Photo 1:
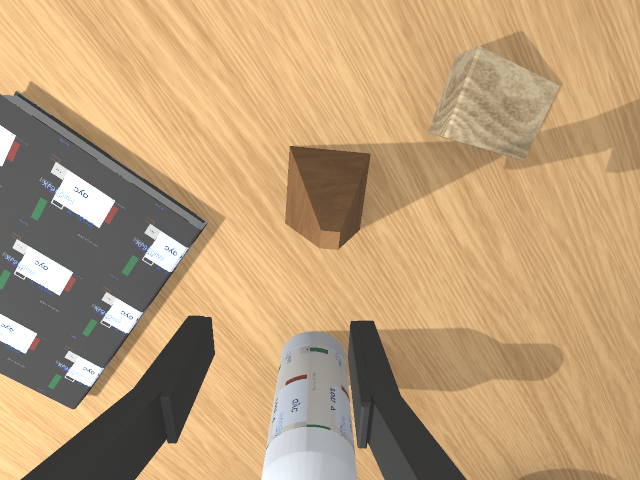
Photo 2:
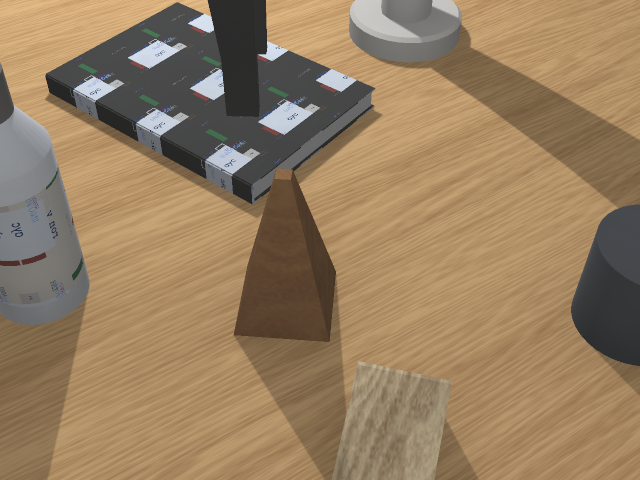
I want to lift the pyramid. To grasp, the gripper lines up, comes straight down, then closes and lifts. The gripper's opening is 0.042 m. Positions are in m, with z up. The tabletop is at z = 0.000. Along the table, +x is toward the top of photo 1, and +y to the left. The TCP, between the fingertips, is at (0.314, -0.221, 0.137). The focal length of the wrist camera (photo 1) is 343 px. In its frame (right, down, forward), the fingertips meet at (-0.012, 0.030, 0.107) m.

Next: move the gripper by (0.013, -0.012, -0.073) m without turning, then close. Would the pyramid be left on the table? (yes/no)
no
